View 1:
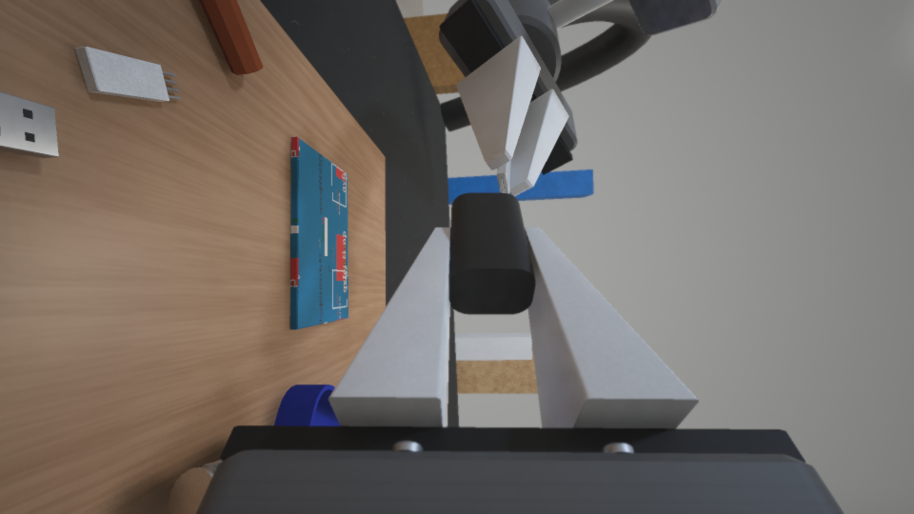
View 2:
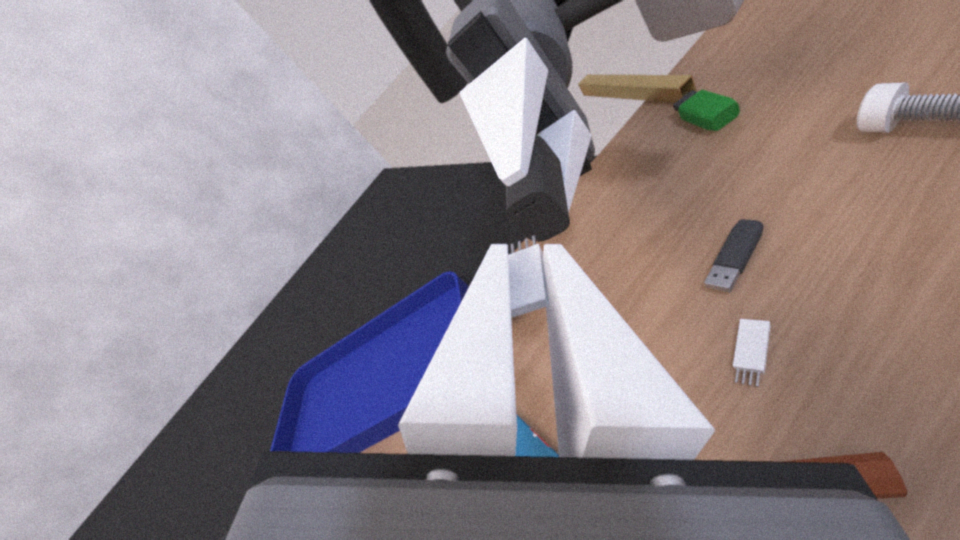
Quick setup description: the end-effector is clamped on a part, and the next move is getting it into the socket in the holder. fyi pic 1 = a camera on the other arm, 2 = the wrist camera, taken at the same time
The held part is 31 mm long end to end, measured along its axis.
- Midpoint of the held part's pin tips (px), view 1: (502, 196)
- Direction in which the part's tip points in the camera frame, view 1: [-0.12, 0.73, -0.67]
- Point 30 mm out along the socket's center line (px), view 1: (499, 175)
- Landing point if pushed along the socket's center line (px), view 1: (506, 221)
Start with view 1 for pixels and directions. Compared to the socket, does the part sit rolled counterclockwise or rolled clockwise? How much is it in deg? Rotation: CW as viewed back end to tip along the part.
Clockwise, 12 degrees
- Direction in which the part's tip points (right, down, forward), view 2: [0.03, -0.65, 0.76]
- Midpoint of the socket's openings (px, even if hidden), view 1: (505, 218)
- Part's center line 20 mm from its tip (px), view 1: (504, 166)
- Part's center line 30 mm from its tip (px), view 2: (528, 305)
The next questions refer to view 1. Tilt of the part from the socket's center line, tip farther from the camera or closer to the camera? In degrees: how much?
Farther, 5 degrees
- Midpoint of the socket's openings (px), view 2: (524, 207)
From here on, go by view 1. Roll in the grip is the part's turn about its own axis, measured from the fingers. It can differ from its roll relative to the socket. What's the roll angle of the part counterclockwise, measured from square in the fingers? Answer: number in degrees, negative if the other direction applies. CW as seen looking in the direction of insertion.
+25
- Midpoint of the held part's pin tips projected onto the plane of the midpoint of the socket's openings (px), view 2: (521, 209)
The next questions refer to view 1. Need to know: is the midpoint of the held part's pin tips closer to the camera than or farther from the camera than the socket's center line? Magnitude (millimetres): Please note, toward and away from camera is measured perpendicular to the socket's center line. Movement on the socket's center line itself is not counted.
Farther, 1.3 mm
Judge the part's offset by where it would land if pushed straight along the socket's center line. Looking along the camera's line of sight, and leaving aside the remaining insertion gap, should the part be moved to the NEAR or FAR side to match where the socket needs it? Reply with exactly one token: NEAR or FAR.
NEAR
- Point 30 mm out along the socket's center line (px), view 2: (528, 271)
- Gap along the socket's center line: 16.1 mm
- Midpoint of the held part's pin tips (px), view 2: (522, 240)
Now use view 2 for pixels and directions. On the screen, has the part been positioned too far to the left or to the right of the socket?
It has been positioned too far to the left.
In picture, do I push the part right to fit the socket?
Yes
